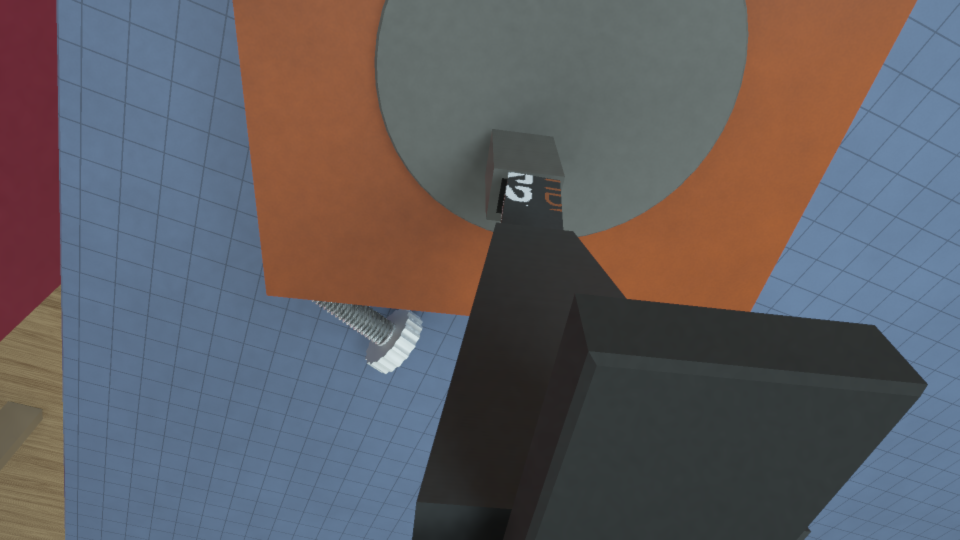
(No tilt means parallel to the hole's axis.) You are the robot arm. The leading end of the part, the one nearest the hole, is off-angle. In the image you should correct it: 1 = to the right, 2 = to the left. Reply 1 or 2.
2
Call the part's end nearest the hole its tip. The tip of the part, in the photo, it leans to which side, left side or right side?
right
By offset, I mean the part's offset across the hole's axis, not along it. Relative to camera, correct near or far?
Far
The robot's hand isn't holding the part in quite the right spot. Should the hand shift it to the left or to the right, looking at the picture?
It should shift it to the left.
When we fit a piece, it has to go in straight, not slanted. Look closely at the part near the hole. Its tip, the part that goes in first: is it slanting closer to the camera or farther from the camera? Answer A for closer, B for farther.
B
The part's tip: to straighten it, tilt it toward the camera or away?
Toward, by 3°.
